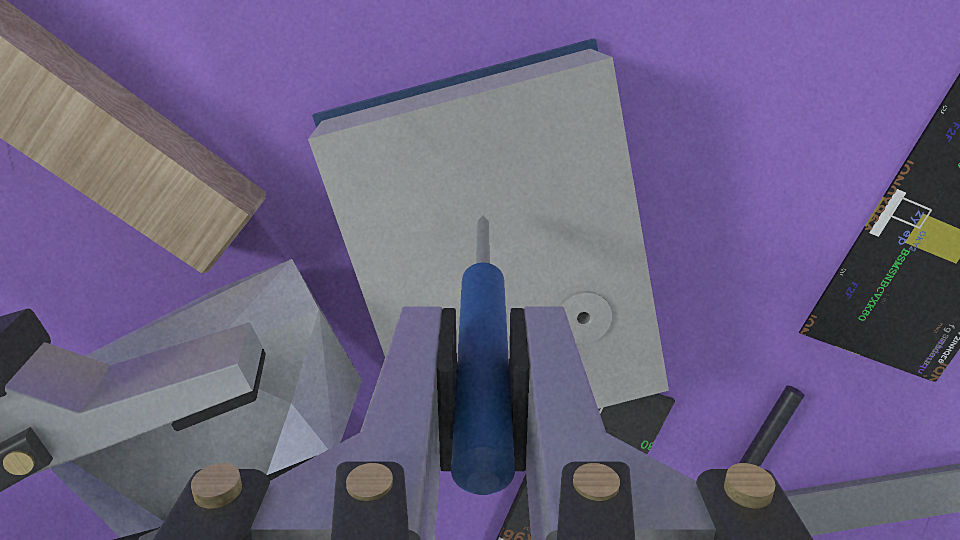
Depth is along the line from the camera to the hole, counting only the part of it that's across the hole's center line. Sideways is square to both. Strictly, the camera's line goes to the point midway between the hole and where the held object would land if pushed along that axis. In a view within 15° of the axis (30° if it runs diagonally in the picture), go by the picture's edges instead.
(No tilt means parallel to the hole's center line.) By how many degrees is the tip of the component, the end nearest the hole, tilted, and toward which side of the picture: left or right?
6° to the right
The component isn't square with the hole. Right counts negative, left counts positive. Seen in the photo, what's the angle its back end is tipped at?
6°
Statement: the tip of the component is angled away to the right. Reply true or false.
true
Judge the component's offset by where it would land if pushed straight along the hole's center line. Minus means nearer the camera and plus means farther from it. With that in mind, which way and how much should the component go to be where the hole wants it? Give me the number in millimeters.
+38.6 mm
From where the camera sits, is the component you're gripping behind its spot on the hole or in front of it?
In front
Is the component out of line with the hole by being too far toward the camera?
Yes
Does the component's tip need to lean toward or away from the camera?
It needs to lean away from the camera.
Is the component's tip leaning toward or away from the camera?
It's leaning toward the camera.
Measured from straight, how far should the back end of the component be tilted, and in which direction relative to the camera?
4°, toward the camera
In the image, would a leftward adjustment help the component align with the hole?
No
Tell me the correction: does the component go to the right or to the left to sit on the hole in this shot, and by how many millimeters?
To the right, 13.8 millimeters
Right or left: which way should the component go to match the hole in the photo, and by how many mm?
Right, 13.8 mm
